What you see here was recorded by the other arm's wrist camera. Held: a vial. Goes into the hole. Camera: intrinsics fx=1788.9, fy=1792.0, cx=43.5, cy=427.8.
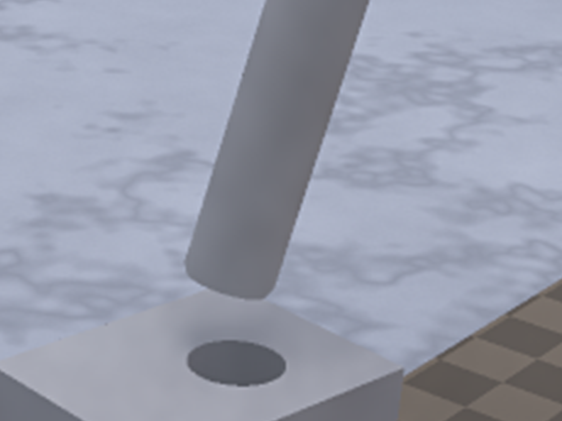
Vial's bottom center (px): (226, 283)
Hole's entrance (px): (236, 362)
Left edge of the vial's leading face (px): (186, 271)
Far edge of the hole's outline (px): (237, 340)
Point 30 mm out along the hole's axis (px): (259, 78)
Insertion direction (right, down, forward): [-0.02, 0.87, 0.49]
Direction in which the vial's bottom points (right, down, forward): [-0.26, 0.89, 0.36]
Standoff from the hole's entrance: 6.9 mm
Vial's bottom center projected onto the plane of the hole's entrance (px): (221, 343)

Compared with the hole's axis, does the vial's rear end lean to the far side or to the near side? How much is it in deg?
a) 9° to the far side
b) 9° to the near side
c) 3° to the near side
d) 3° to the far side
a

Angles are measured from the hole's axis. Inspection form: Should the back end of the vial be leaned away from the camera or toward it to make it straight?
The back end should be leaned 9° toward the camera.

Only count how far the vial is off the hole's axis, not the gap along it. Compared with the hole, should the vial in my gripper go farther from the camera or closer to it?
It should go closer to the camera.

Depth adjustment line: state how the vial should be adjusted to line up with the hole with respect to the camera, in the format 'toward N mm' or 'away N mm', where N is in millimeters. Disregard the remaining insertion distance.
toward 4.2 mm

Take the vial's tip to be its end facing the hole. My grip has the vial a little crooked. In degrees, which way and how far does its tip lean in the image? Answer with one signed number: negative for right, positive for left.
13°

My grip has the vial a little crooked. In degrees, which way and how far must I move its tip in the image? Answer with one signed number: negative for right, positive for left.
-13°
